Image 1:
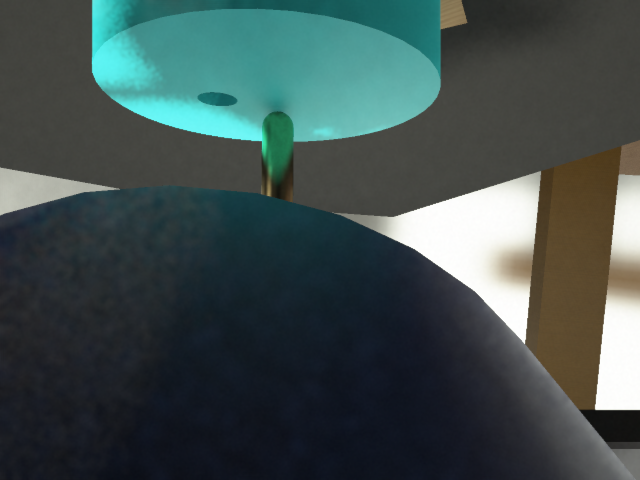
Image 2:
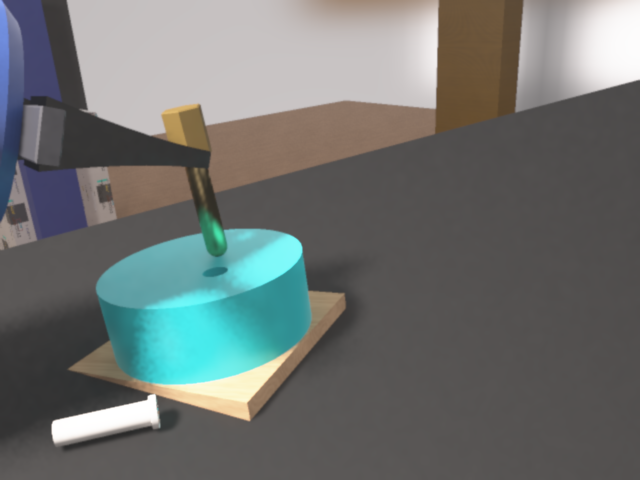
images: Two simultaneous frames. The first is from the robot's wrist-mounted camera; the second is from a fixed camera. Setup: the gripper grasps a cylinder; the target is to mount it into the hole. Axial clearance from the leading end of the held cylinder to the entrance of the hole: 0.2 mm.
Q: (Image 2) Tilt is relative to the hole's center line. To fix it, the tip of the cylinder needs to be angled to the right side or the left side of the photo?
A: It needs to be angled to the left side.
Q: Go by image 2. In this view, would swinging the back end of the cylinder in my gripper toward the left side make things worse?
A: Yes
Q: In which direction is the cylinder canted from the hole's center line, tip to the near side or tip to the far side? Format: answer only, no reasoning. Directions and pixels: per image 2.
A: Far side
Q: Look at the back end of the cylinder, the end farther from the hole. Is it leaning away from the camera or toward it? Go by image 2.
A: Toward it
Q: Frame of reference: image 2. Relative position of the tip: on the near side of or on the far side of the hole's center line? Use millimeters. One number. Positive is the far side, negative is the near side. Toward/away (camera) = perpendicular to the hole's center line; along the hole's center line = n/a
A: 17.1
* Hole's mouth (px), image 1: (217, 99)
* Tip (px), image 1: (278, 112)
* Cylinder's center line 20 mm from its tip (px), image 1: (277, 183)
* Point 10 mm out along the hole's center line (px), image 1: (217, 138)
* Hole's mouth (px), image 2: (215, 271)
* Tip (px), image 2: (219, 255)
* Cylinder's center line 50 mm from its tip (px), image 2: (188, 136)
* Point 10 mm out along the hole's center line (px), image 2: (210, 247)
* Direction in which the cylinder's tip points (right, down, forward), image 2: [0.17, 0.92, 0.36]
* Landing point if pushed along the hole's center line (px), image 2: (219, 256)
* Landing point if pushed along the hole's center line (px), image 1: (278, 111)
